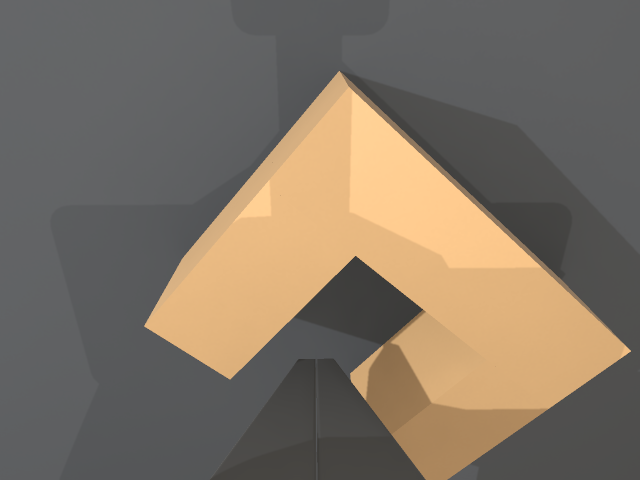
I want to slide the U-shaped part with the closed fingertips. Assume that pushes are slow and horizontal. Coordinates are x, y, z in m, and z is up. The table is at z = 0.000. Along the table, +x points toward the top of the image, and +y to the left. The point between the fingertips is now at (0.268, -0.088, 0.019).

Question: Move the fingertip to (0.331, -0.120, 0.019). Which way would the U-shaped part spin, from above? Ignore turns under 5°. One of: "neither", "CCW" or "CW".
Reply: CW

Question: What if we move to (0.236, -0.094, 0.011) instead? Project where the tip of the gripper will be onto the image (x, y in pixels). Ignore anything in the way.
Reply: (338, 435)

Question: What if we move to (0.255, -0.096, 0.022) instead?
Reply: (349, 416)

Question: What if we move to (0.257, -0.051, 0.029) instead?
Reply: (164, 435)

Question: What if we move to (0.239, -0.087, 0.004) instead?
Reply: (315, 409)
